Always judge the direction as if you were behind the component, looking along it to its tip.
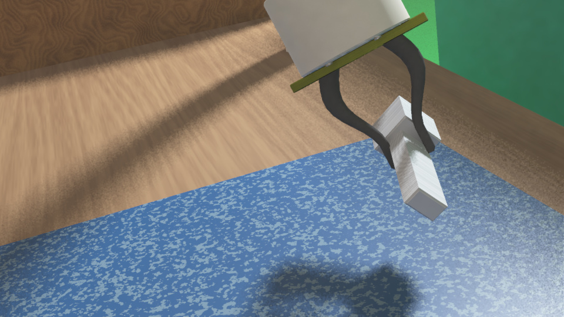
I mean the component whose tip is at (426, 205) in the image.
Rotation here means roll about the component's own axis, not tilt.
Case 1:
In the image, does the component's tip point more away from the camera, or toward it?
Toward
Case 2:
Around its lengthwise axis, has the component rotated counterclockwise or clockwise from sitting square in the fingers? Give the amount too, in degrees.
22° clockwise
